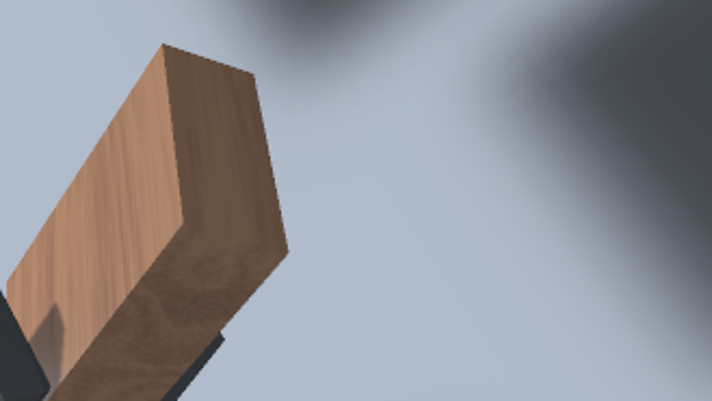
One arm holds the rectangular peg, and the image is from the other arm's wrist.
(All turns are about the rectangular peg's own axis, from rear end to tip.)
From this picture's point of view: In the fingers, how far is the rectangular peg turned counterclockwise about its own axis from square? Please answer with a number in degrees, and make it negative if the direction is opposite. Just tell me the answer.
-28
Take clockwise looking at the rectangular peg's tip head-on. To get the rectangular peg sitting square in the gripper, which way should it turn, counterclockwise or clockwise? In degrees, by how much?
Counterclockwise, 28 degrees
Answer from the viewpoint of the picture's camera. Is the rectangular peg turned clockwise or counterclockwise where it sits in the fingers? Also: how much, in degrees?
Clockwise, 28 degrees
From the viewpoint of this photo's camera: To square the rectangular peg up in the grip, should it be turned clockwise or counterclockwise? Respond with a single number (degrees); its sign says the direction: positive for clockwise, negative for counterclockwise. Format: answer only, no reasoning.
-28
